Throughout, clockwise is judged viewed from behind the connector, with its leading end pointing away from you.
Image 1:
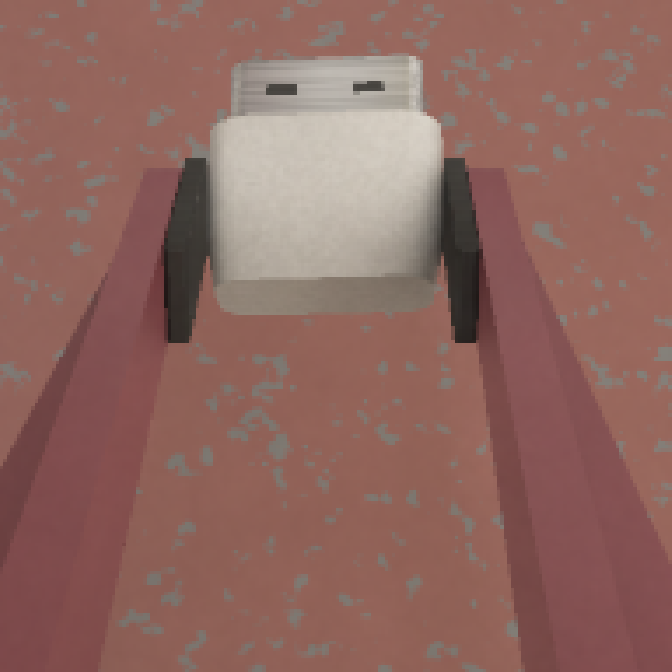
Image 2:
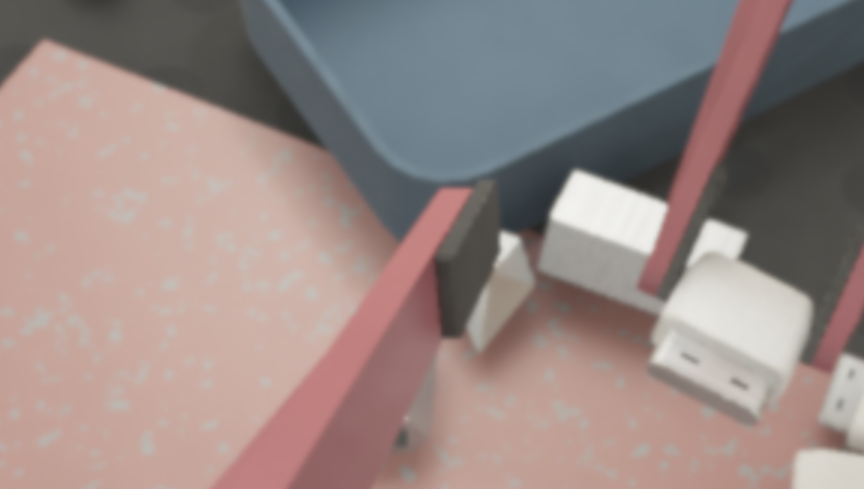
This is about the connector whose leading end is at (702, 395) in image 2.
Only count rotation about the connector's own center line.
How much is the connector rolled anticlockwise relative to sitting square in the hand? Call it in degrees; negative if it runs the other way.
+5
